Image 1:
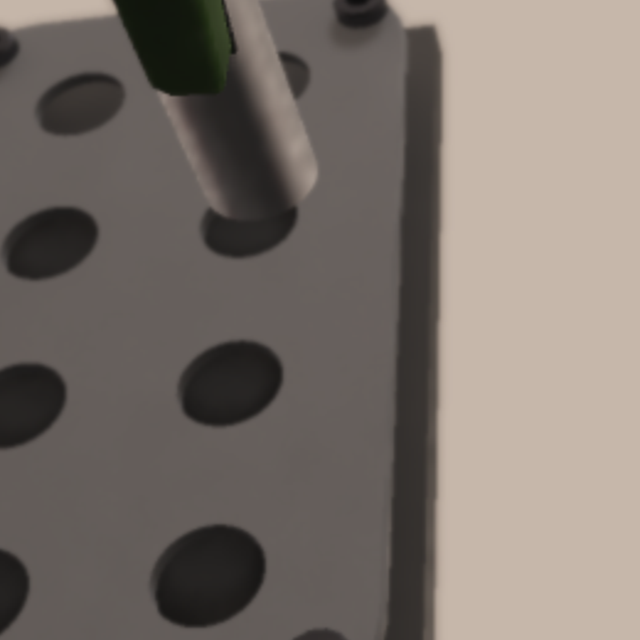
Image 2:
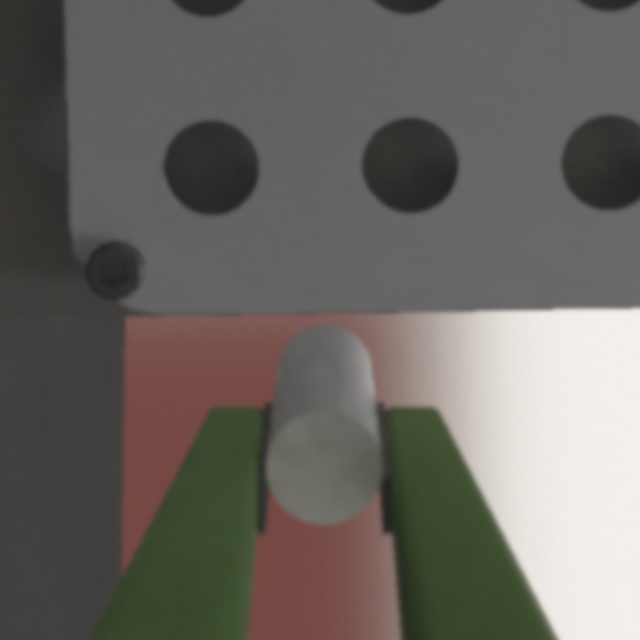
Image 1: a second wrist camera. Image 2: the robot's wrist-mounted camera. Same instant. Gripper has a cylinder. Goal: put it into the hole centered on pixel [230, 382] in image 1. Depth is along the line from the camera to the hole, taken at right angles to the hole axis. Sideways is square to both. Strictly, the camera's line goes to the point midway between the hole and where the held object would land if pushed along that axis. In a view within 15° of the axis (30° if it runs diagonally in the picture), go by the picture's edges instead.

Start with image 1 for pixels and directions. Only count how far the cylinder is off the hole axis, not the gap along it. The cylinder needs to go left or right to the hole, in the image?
Left

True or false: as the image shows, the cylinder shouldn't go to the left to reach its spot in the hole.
False

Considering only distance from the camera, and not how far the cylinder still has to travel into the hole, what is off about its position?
It is too close to the camera

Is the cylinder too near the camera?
Yes
